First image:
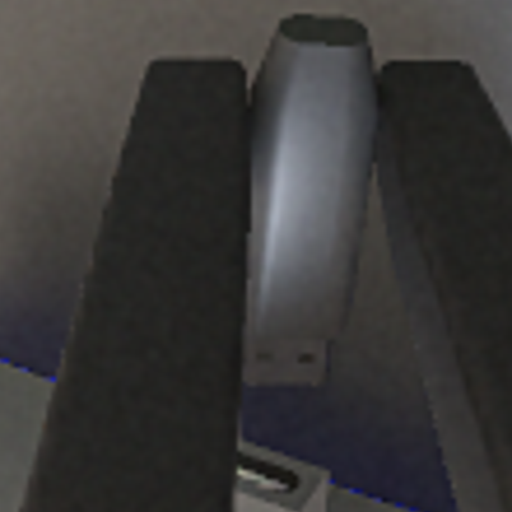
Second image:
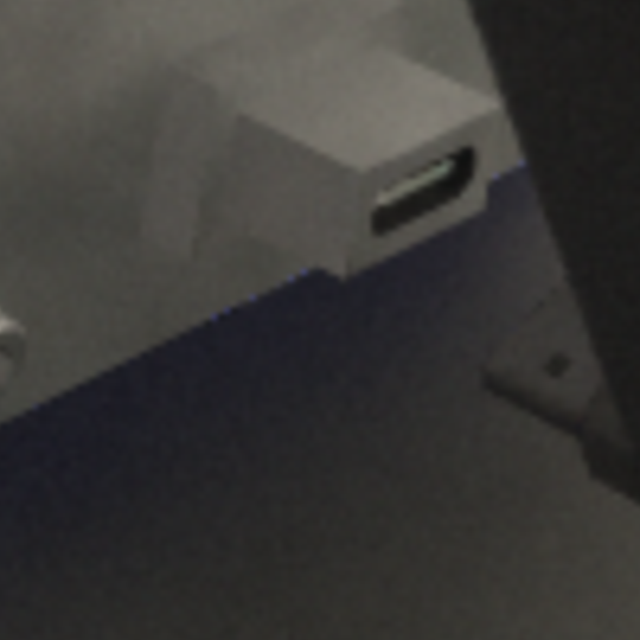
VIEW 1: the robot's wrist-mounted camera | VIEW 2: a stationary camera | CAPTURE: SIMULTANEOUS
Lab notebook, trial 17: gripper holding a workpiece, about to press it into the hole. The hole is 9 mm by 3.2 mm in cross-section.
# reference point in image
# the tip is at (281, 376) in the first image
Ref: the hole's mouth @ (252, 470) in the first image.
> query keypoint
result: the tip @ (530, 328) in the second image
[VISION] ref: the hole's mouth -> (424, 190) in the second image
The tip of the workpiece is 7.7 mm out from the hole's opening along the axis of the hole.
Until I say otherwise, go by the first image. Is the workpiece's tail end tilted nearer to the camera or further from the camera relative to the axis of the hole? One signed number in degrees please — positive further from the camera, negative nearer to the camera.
-1.2
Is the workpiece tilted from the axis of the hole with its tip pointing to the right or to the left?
Left
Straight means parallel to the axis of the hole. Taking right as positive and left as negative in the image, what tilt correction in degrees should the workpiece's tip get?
2.8°
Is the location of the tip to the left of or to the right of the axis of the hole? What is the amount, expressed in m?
Right, 0.0020 m
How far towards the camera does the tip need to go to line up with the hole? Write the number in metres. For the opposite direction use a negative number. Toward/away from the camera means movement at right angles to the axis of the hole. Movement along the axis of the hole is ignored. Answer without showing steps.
+0.0040
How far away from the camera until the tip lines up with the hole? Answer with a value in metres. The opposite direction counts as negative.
-0.0040
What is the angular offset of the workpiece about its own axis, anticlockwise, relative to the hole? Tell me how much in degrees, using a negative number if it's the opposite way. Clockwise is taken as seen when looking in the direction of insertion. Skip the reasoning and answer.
+28.6
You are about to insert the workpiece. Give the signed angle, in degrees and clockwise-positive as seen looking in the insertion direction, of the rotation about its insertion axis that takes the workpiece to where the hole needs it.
+28.6°
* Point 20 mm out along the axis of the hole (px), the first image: (262, 290)
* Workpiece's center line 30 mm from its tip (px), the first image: (317, 84)
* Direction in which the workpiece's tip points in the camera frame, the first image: [-0.06, 0.91, 0.41]
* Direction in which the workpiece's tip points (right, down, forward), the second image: [-0.63, -0.40, 0.67]
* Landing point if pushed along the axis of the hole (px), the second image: (408, 267)
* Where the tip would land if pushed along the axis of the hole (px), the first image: (277, 441)
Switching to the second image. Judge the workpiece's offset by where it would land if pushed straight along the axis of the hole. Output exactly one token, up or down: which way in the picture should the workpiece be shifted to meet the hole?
up
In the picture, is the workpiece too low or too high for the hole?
It's too low in the picture.
